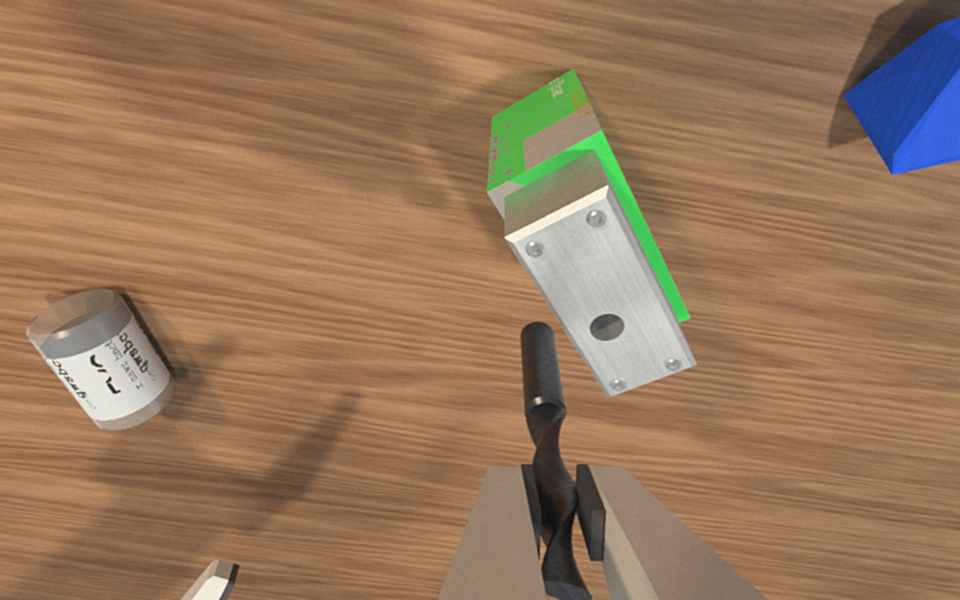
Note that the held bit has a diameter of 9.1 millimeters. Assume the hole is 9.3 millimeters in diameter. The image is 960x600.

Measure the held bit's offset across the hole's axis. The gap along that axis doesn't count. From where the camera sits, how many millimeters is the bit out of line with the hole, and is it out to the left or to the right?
18.7 mm, to the left

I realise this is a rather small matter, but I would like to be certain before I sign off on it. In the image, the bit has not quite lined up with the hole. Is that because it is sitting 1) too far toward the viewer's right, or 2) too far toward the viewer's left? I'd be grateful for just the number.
2

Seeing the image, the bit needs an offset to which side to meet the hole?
The right

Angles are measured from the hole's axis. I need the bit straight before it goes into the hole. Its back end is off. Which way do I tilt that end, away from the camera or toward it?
Away from the camera.

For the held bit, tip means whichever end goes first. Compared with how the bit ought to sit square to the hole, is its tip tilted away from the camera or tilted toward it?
Away from the camera

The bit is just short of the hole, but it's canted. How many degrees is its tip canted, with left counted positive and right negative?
+2°

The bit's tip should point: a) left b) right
b
